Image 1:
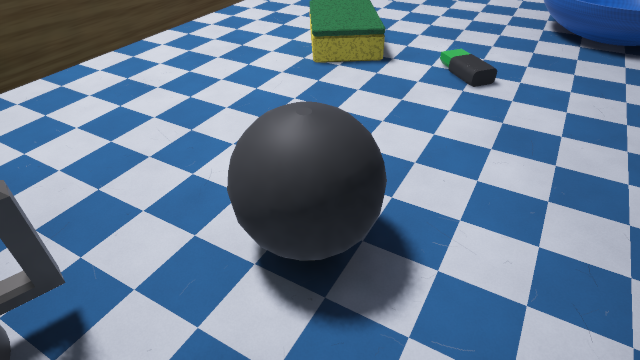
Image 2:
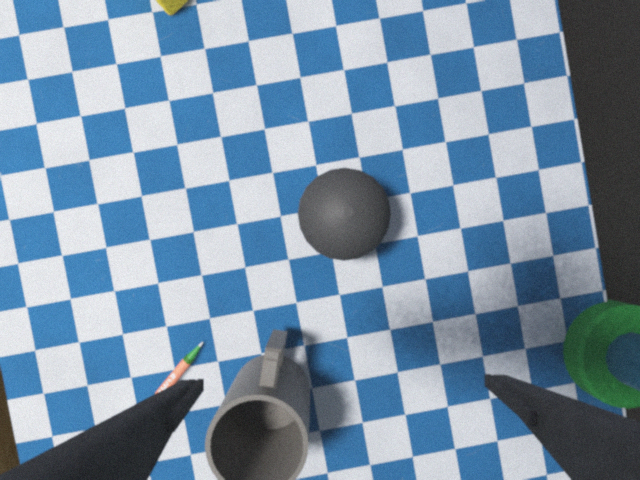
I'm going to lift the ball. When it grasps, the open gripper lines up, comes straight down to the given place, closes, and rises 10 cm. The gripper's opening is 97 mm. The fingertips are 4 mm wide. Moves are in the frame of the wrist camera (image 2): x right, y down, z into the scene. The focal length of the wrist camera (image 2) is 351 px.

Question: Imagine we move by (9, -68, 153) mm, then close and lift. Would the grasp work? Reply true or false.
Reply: true

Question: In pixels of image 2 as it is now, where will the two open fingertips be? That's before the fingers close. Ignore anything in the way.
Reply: (281, 216) and (404, 215)

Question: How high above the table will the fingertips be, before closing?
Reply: 39 mm
